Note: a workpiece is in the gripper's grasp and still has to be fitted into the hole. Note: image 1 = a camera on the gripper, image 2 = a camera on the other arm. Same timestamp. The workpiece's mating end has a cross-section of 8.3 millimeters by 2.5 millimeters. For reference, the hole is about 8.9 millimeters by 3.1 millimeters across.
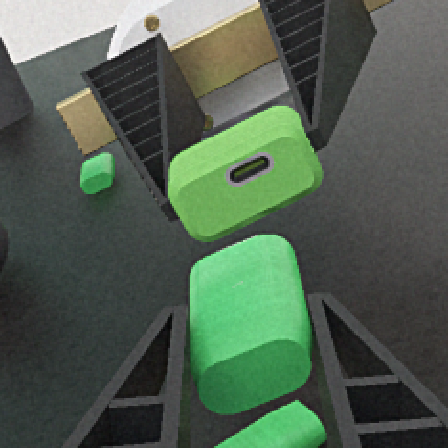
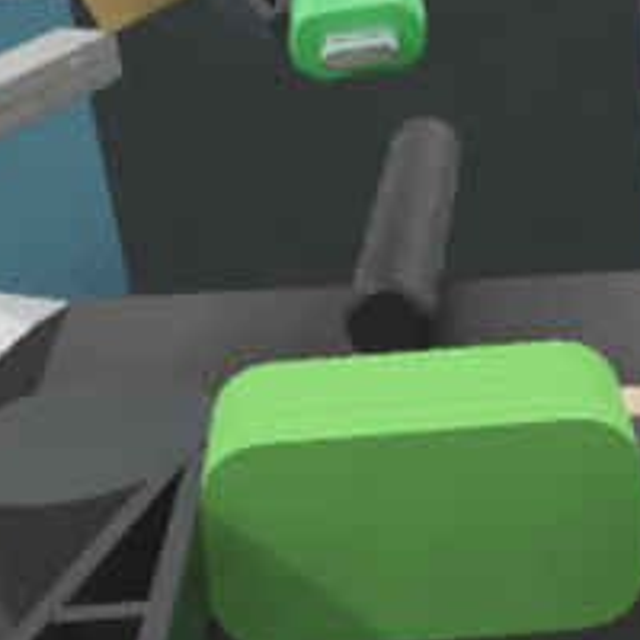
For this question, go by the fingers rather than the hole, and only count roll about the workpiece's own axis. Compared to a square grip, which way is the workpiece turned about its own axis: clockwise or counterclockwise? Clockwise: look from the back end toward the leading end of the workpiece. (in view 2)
counterclockwise
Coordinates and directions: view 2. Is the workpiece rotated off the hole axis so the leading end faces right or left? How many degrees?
0°
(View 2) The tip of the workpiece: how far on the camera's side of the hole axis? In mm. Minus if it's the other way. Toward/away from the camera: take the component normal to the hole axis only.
10.9
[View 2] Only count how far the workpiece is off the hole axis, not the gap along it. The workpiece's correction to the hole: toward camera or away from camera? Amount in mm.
Away from camera, 10.9 mm.
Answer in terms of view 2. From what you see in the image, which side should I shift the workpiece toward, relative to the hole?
The right
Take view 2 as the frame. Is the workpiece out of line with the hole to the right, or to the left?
left
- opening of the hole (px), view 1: (249, 169)
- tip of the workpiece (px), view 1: (240, 250)
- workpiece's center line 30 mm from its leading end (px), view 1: (250, 344)
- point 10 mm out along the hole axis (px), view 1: (251, 185)
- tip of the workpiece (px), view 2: (359, 55)
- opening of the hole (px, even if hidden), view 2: (385, 407)
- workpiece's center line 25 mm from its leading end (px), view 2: (356, 6)
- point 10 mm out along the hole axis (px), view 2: (383, 357)
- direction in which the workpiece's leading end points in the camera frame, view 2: [0.07, 0.35, -0.94]
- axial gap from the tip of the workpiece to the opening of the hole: 67.9 mm
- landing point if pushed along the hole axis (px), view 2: (362, 273)
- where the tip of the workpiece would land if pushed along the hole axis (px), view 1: (228, 120)
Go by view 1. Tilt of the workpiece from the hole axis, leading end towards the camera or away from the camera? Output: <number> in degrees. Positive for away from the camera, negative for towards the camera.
0
